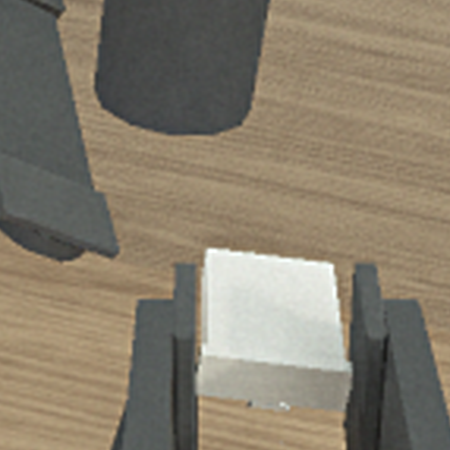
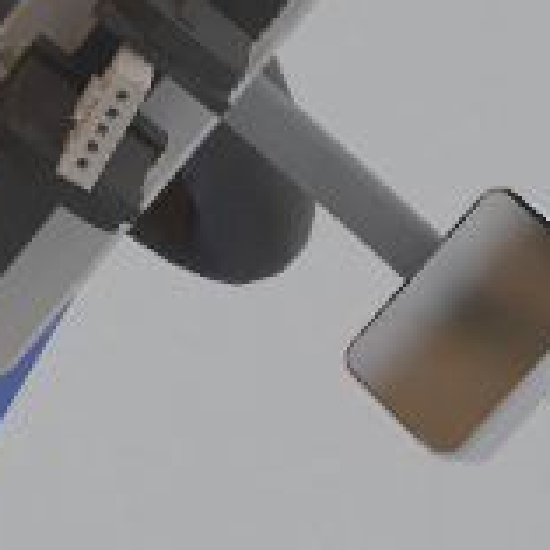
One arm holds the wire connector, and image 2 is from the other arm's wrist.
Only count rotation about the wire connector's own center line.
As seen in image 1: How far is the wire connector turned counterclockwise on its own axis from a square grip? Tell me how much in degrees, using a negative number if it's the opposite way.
-9
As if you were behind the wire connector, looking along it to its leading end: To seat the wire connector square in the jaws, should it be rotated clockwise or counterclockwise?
Counterclockwise
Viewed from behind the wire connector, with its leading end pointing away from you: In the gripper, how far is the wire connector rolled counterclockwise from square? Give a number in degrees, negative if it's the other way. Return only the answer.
-9
